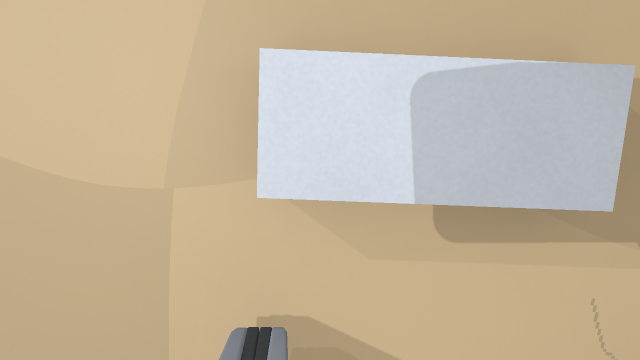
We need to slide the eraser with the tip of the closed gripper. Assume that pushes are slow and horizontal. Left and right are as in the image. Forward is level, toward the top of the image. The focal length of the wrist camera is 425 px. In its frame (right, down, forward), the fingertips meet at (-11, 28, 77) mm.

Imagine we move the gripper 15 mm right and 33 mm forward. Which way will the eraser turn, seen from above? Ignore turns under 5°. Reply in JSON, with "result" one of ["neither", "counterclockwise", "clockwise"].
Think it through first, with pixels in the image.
The push goes from (260, 335) to (344, 153).
In the image, it goes mostly up.
The center of mass is at (431, 130).
The push's line passes left of the center of mass.
Pushing up, left of the center of mass, turns it clockwise.
Answer: {"result": "clockwise"}
